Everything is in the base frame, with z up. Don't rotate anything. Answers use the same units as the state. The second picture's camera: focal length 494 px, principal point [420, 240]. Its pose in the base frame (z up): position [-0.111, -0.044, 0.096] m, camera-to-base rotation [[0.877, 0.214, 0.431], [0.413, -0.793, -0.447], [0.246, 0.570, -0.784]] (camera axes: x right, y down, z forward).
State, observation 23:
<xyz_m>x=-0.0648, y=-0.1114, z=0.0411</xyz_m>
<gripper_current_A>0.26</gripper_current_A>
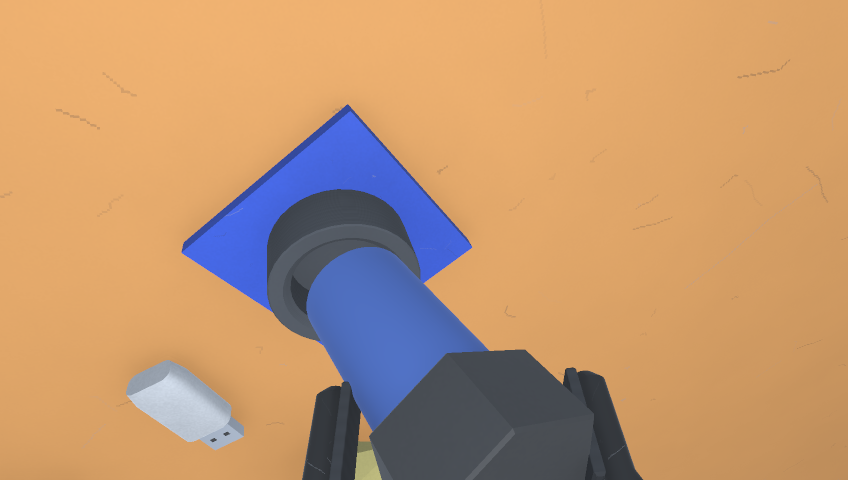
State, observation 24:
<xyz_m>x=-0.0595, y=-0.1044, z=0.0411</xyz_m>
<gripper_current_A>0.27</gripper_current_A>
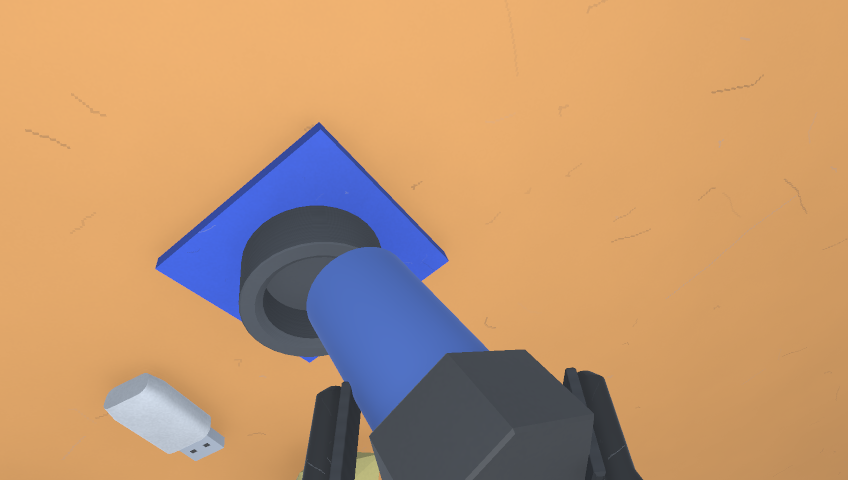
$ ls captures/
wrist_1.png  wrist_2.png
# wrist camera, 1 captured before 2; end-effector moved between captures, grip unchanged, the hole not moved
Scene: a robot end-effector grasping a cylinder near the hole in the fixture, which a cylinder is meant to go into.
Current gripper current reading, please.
0.27 A

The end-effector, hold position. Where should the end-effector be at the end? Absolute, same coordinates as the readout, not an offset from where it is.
x=-0.0595, y=-0.1044, z=0.0411

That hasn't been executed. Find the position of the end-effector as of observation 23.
x=-0.0648, y=-0.1114, z=0.0411

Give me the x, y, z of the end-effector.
x=-0.0595, y=-0.1044, z=0.0411
